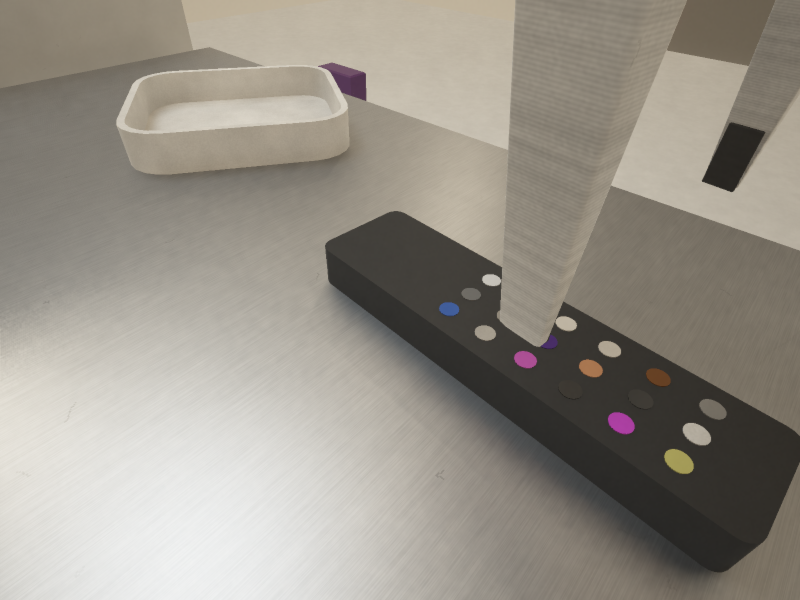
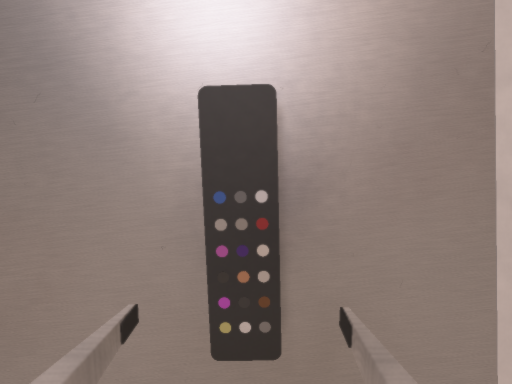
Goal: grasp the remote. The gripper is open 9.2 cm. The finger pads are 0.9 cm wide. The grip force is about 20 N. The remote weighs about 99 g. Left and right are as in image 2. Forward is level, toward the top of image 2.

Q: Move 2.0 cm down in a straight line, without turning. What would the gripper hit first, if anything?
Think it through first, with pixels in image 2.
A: Path of the gripper's tip: (238, 314) to (241, 295)
Height above the table: 6.4 cm to 4.4 cm
Nothing is in the way.
Answer: Nothing
